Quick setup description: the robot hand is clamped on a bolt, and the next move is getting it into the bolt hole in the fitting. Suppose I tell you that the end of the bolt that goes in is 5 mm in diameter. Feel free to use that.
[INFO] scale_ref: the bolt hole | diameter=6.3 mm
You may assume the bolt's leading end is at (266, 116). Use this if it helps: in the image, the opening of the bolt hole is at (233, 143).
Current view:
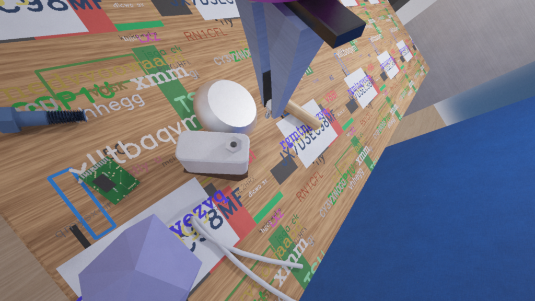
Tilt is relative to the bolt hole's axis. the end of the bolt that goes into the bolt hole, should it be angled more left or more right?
right

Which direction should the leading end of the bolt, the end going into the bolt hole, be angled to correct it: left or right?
right

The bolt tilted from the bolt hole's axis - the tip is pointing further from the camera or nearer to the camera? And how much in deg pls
3.9° further

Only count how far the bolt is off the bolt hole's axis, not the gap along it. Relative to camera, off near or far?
Far

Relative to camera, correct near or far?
Near
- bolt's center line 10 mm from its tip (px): (269, 111)
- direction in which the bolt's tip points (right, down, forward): [-0.26, 0.31, 0.92]
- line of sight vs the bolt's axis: 31.4°
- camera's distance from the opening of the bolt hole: 20.2 cm
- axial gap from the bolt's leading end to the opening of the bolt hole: 10 mm
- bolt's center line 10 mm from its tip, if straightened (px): (268, 110)
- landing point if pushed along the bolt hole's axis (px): (265, 122)
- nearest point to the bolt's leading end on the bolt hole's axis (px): (233, 139)
